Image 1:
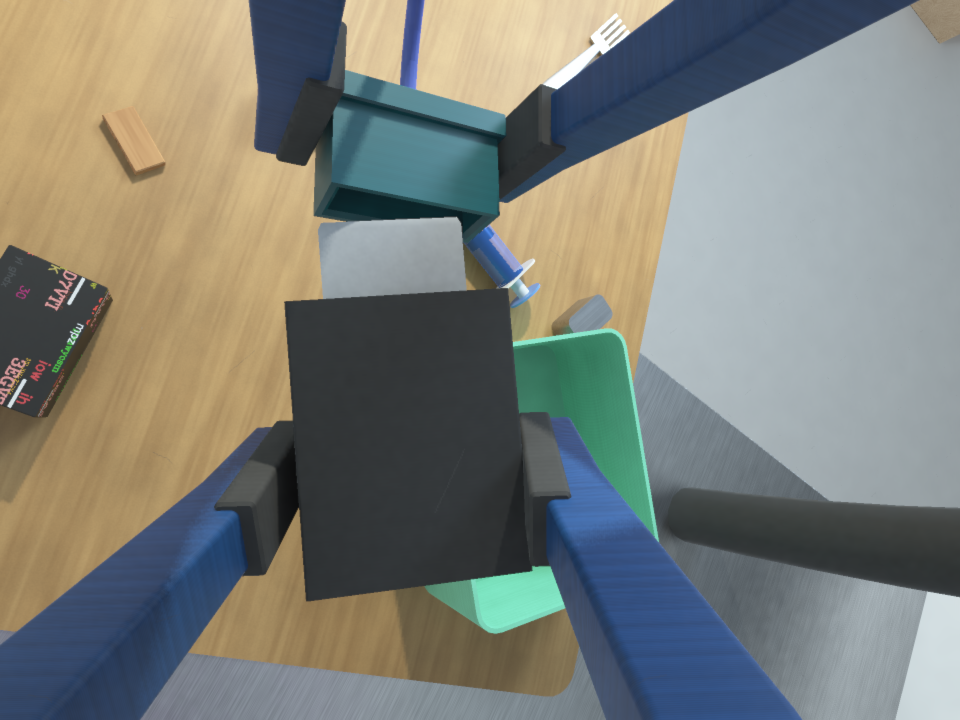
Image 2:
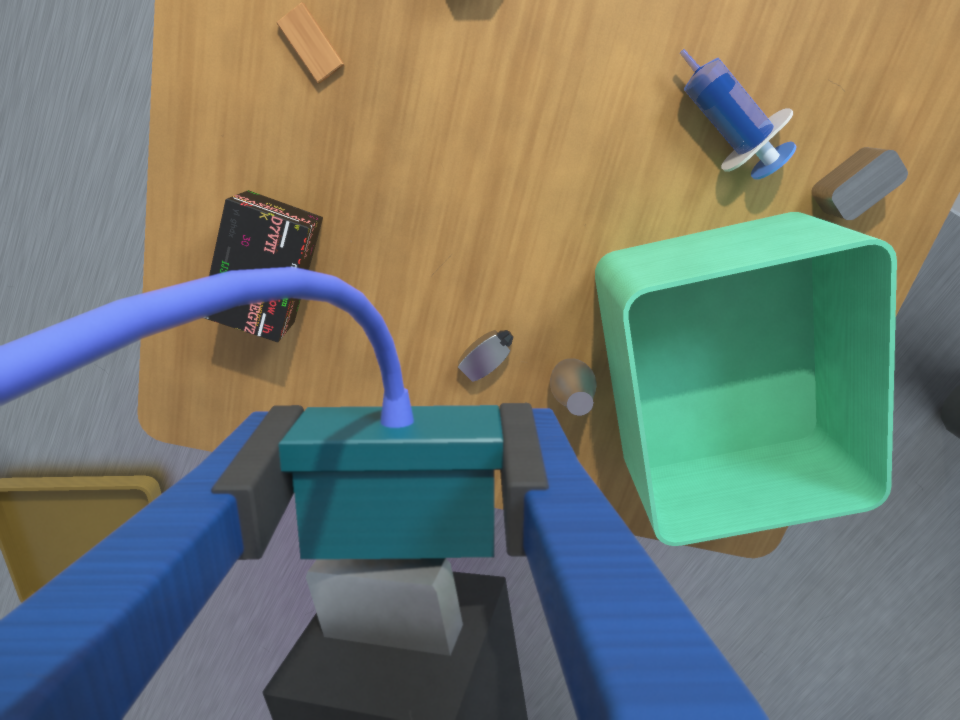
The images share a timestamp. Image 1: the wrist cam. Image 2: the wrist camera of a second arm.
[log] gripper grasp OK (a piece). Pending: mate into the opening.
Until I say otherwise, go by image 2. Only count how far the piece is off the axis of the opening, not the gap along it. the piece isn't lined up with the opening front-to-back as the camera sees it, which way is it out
forward, toward the camera
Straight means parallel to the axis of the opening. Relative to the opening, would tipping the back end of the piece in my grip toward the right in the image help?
No
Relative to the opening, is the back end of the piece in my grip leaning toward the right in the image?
Yes
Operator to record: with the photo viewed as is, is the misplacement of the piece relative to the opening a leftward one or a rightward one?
Leftward
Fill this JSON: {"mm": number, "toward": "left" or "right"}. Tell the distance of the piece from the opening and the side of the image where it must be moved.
{"mm": 5.3, "toward": "right"}
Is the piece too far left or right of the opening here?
left
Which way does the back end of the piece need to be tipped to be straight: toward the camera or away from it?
The back end needs to be tipped toward the camera.
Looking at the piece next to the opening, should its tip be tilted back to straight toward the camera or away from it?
Its tip should be tilted back away from the camera.
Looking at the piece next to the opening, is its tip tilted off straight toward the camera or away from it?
Its tip is tilted off toward the camera.
